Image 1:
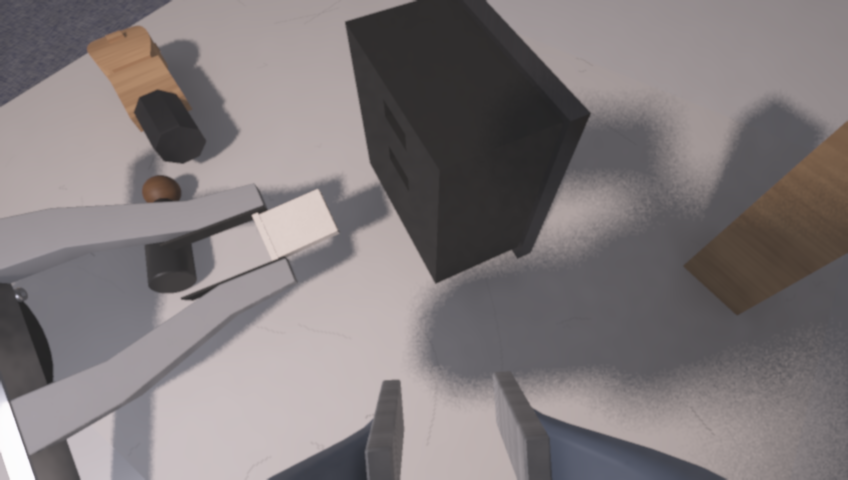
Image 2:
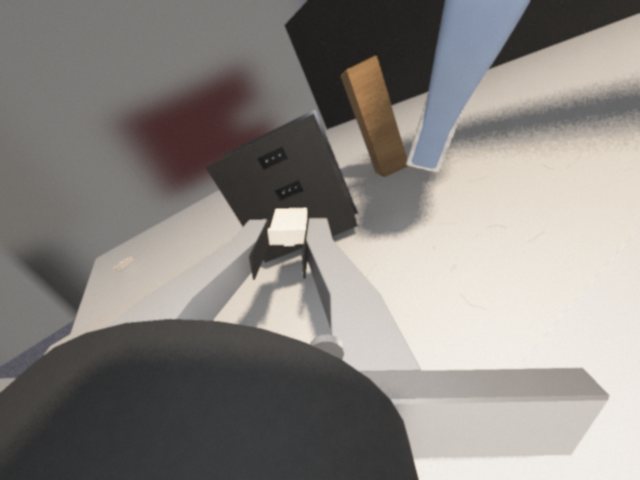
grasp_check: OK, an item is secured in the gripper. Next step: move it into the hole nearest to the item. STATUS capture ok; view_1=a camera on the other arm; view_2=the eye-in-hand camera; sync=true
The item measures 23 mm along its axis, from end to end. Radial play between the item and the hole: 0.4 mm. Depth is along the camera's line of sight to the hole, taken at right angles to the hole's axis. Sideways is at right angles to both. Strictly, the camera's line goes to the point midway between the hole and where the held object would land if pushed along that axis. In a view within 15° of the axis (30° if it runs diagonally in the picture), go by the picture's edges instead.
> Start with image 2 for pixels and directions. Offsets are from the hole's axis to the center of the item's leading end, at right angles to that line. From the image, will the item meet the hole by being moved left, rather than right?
Yes

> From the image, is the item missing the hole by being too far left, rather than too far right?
No

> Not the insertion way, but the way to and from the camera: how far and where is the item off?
2.6 mm too far from the camera

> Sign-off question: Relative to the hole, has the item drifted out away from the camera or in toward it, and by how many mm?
Out away from the camera, 2.6 mm

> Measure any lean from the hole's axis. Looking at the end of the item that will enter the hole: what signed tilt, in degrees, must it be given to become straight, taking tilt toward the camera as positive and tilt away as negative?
-4°

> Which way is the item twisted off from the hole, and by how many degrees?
Clockwise, 22°

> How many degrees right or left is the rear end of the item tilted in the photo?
4° right.

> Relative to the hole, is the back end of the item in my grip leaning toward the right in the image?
Yes

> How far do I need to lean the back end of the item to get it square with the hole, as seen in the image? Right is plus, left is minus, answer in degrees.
-4°
